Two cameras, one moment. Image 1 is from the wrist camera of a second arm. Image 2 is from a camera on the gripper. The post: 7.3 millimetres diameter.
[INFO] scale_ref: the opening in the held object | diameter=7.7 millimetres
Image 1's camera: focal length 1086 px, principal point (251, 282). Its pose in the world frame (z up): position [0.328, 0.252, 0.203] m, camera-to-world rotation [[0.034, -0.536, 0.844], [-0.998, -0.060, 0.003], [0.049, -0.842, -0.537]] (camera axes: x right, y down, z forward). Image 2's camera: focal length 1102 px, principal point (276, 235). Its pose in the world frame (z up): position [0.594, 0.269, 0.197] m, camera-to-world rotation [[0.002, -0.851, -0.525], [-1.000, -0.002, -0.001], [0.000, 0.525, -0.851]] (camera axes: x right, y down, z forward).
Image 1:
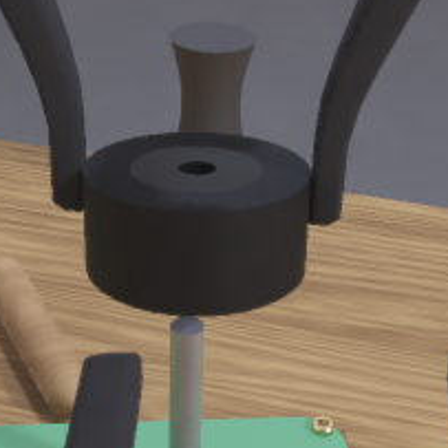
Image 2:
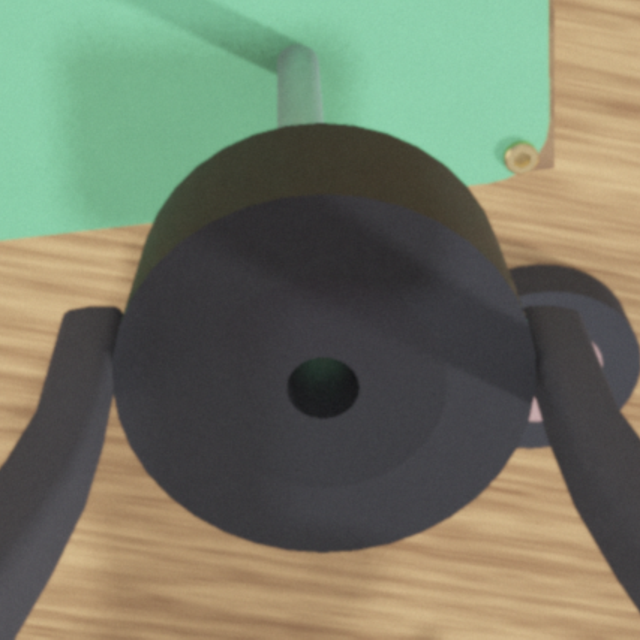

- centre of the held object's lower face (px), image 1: (196, 267)
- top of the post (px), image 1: (187, 325)
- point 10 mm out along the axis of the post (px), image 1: (188, 286)
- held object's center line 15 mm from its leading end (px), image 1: (196, 199)
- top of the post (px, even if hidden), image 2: (304, 224)
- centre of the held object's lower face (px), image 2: (320, 291)
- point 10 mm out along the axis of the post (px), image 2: (306, 265)
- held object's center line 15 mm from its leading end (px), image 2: (322, 355)
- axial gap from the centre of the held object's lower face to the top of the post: 15.1 mm
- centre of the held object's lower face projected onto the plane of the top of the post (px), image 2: (316, 228)
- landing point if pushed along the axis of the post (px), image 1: (194, 327)
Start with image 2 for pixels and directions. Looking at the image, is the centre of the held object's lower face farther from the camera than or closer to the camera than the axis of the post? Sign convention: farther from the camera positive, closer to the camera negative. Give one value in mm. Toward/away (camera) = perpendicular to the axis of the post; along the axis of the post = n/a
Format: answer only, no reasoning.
0.7
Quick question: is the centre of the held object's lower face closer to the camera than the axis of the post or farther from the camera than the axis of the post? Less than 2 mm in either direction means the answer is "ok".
ok
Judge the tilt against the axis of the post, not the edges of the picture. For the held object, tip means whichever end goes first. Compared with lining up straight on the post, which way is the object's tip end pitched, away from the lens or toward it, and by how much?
Away from the lens, 6°
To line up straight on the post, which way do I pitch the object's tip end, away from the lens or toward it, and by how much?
Toward the lens, 6°
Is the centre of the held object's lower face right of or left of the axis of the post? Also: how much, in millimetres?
1.6 mm right
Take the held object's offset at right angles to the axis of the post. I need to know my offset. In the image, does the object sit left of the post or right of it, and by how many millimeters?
Right of it, 1.6 mm
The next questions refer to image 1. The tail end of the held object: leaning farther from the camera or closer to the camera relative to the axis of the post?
farther
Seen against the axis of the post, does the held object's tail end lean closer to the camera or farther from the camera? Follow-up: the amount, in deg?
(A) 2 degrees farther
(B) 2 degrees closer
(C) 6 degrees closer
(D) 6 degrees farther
D
